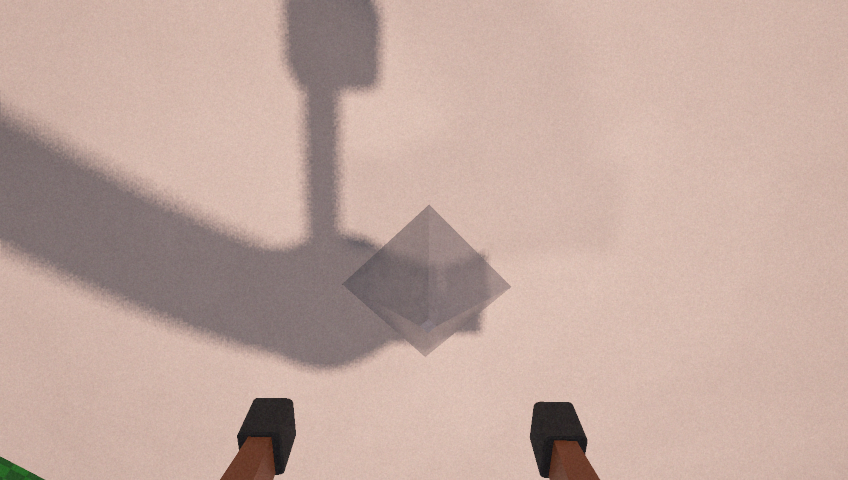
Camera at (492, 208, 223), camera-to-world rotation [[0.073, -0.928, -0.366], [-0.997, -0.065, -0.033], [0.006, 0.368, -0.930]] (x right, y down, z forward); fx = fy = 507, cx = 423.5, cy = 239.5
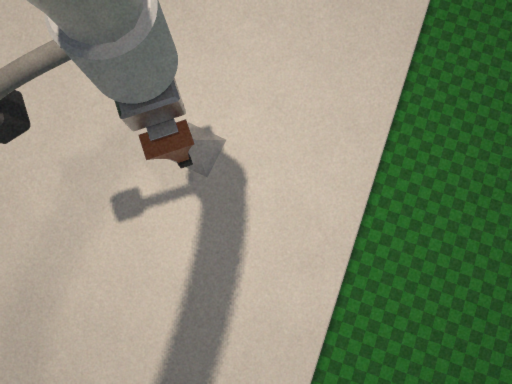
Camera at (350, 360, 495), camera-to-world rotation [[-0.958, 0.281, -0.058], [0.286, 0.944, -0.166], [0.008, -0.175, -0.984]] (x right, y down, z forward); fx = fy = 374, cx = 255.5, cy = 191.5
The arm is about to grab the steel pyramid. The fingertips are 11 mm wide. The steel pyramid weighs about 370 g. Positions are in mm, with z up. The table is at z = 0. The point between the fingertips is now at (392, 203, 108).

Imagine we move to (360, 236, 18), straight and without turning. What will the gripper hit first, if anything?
The steel pyramid
